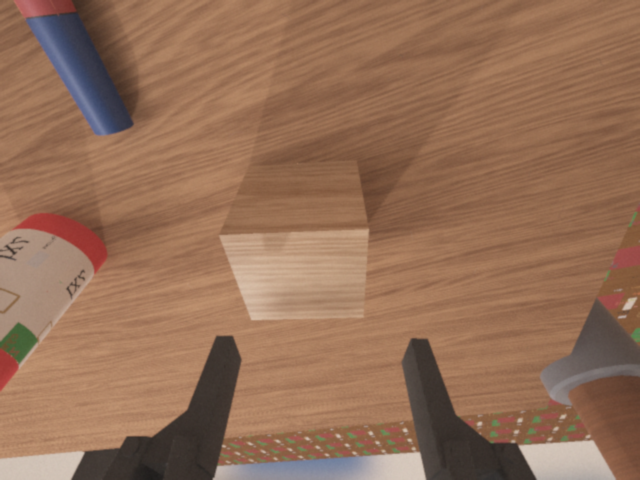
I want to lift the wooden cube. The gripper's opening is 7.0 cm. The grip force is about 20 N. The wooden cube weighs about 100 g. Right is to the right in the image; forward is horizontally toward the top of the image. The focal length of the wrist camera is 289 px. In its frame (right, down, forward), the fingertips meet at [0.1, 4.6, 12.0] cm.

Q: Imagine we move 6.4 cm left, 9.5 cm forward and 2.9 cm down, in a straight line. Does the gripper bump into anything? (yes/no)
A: no
